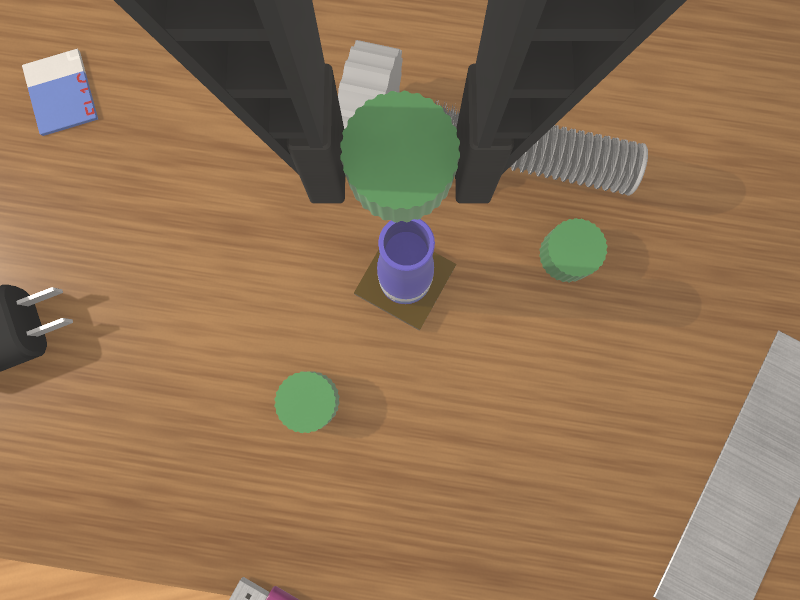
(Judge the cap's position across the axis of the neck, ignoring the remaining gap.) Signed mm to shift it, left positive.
-1.7 mm

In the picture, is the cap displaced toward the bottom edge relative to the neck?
No

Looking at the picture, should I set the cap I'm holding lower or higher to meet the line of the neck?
lower

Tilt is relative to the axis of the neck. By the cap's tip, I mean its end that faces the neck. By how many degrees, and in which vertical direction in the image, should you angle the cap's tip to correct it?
5° down

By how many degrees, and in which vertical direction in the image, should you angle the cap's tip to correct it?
5° down
